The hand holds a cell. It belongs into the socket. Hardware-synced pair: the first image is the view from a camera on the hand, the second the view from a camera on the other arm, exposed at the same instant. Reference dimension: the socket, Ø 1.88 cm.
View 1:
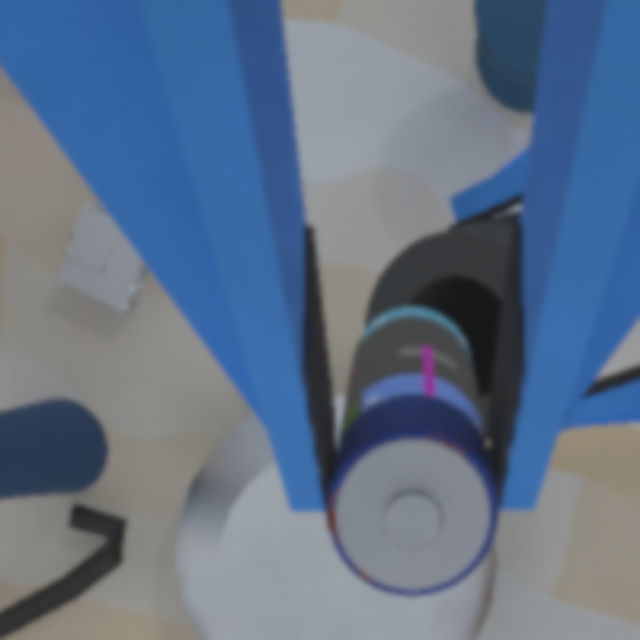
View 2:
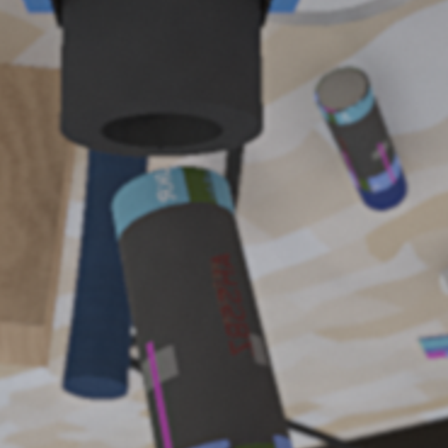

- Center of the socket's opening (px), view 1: (456, 341)
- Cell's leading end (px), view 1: (411, 371)
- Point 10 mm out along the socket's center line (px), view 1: (434, 352)
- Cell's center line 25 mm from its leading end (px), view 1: (411, 415)
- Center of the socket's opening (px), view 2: (161, 131)
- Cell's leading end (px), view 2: (169, 196)
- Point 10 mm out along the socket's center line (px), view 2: (161, 196)
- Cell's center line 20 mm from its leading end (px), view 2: (194, 313)
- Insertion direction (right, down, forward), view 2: [0.00, -0.98, 0.19]
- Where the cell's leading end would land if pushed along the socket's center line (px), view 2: (169, 140)
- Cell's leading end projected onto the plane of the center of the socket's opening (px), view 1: (430, 361)
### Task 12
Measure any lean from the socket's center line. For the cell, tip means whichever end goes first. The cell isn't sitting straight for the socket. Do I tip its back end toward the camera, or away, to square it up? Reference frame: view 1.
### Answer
Away
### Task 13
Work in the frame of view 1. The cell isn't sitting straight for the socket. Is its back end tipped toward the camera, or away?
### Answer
Toward
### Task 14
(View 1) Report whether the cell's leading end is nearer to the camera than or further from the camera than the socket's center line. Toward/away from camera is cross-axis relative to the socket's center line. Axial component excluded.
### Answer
Further
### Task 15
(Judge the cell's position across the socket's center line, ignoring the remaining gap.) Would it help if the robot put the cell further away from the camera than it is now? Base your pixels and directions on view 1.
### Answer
No
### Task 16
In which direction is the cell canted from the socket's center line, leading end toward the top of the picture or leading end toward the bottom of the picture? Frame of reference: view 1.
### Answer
Up
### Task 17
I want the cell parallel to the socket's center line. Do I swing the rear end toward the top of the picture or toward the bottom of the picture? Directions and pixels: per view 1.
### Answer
Up
